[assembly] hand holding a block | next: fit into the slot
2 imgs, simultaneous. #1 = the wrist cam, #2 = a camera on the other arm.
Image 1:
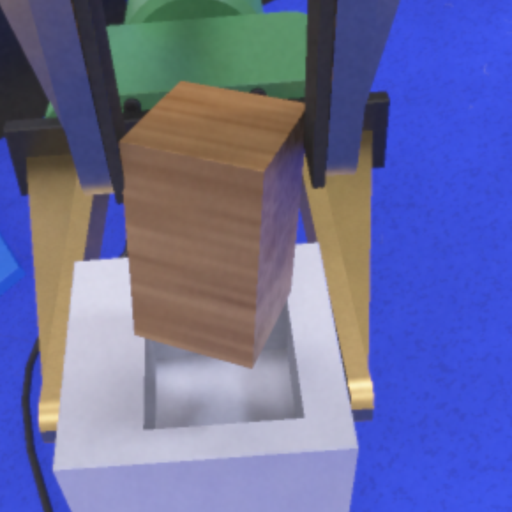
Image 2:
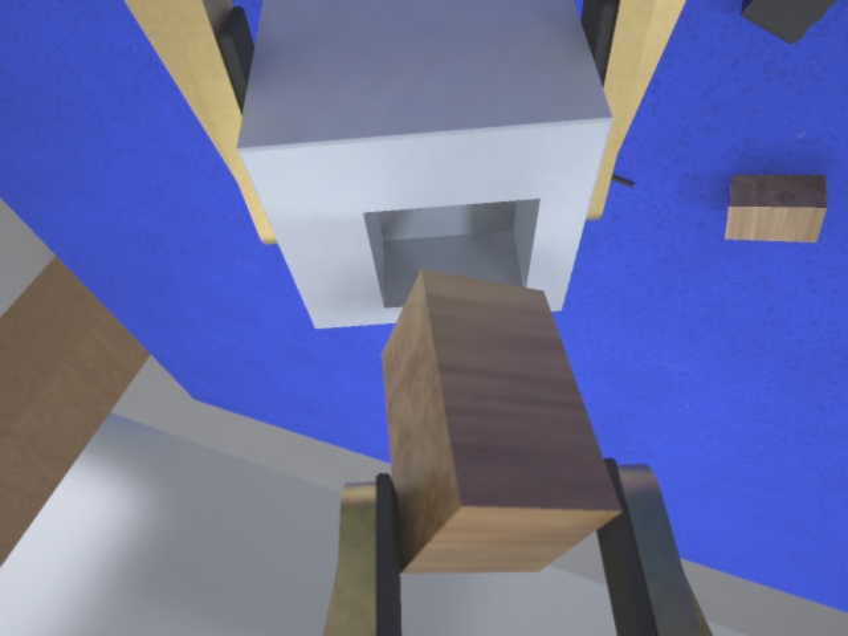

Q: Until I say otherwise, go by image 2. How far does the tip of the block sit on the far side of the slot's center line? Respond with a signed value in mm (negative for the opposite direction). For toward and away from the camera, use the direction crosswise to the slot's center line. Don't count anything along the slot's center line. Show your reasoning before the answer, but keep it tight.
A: Image 2: tip at (459, 323), slot at (452, 260)
Image 1: tip at (215, 312), slot at (219, 358)
Let g be the gap along the axis, d the offset away from image 2's camera, and s the offset to the right in image 2
s ≈ 0.0 mm
In image 2 it looks 9.5 mm out along the axis: 0.79 g + 0.61 d = 9.5
In image 1 it looks 7.1 mm out along the axis: 0.59 g - 0.81 d + 0.01 s = 7.1
Solving: g = 12.0 mm, d = 0.0 mm
Final answer: 0.0
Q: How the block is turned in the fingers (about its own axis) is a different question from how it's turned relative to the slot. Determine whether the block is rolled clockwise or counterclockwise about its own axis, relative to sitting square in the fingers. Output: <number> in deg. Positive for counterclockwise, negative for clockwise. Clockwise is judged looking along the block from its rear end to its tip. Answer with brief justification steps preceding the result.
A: Across its tip, its midline runs from (399, 314) to (514, 331)
Square in the fingers, that would run from (396, 331) to (521, 314)
So it's rolled about 24° clockwise
Final answer: -24
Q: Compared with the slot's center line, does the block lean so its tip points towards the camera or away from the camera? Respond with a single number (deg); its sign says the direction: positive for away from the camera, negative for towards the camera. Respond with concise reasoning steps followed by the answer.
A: If it were straight, the block would be seen about 59° from end-on
It's seen about 51° from end-on
Its rear end leans 59 - 51 = 8° towards the camera, so its tip points away from the camera
Final answer: +8
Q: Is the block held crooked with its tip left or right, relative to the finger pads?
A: Left
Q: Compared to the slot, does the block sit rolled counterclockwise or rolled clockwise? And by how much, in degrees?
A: Clockwise, 24°
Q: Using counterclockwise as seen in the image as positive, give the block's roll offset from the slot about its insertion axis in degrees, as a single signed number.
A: -24
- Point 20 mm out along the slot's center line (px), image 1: (211, 278)
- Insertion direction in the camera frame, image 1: [0.07, 0.67, 0.74]
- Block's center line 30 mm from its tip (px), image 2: (500, 519)
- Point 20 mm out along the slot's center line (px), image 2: (463, 371)
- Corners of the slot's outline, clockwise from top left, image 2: (362, 212), (540, 198), (524, 297), (384, 308)
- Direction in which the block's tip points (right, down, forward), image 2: [-0.12, -0.75, 0.65]
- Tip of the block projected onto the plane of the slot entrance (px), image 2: (453, 259)
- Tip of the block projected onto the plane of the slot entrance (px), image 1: (219, 358)
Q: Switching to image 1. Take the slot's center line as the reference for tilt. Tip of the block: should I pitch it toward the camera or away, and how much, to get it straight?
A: Away, 9°
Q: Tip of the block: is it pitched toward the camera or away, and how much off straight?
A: Toward, 9°
